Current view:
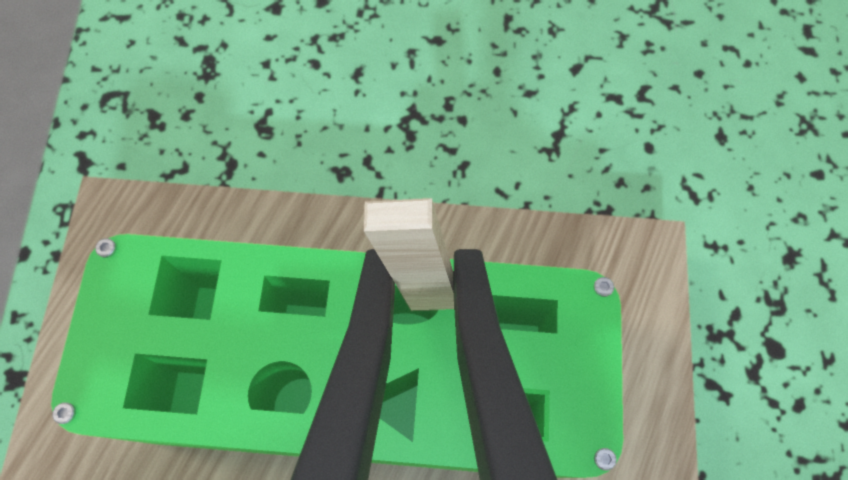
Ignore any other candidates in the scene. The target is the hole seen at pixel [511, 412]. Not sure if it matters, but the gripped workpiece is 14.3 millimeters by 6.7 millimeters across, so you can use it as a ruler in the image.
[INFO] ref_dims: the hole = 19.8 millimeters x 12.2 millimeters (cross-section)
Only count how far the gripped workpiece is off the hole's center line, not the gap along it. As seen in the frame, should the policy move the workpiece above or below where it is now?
Below
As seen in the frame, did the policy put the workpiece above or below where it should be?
Above
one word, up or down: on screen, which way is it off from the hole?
up
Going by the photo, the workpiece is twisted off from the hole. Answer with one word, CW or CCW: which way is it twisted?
CCW
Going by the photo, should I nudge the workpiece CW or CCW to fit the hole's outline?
Nudge it 4.7° CW.
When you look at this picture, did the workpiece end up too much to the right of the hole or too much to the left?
left
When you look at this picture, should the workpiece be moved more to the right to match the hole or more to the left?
right
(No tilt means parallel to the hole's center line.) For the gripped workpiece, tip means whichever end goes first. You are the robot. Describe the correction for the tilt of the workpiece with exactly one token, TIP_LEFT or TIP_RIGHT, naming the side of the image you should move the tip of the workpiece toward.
TIP_LEFT
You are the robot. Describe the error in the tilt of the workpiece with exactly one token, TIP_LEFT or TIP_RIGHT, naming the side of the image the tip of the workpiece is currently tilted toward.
TIP_RIGHT
